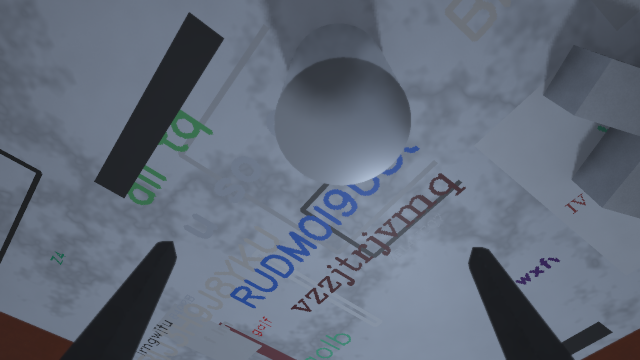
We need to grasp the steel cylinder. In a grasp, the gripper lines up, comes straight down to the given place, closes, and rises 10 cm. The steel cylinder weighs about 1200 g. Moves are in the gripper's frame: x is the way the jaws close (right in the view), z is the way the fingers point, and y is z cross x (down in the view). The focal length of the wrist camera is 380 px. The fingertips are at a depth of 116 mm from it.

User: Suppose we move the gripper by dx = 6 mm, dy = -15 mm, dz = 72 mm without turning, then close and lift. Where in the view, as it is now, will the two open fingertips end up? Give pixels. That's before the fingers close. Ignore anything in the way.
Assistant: [237, 116] and [437, 120]

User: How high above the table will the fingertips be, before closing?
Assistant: 45 mm

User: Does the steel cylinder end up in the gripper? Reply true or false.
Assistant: true

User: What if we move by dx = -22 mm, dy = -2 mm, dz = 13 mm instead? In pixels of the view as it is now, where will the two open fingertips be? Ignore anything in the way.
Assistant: [123, 218] and [393, 223]

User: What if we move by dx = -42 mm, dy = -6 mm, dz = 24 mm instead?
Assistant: [77, 189] and [331, 194]

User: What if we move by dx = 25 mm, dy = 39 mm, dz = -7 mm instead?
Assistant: [260, 353] and [525, 359]

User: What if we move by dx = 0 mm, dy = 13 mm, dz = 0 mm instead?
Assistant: [182, 280] and [461, 286]

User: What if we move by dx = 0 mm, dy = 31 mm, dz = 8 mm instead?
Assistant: [198, 298] and [444, 303]

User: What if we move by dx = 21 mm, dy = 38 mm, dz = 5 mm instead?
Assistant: [254, 320] and [500, 326]

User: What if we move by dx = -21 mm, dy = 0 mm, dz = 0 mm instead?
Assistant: [105, 247] and [399, 253]
